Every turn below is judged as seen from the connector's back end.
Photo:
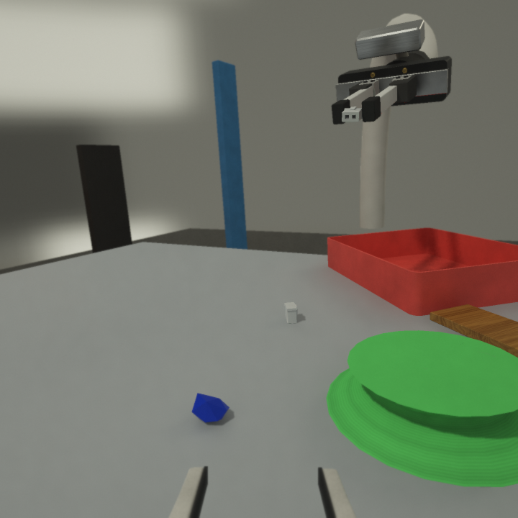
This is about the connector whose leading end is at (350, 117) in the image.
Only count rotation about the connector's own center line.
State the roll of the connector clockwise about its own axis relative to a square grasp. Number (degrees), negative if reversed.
-5.2
